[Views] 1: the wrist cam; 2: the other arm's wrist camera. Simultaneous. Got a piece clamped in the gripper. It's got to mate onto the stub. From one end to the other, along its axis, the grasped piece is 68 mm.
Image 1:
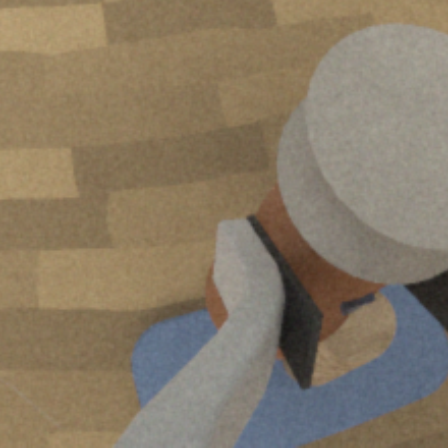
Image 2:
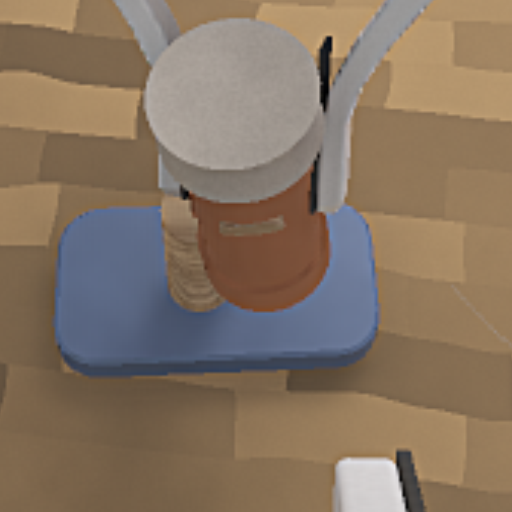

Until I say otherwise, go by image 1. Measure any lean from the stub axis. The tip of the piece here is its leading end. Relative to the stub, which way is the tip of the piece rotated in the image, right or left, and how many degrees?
Left, 6.1 degrees

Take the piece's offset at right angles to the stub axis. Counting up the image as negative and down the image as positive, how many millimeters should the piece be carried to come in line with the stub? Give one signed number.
+8.5 mm

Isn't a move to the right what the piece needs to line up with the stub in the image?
Yes

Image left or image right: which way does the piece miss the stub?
Image left

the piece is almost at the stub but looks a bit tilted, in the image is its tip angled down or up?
its tip is angled down.
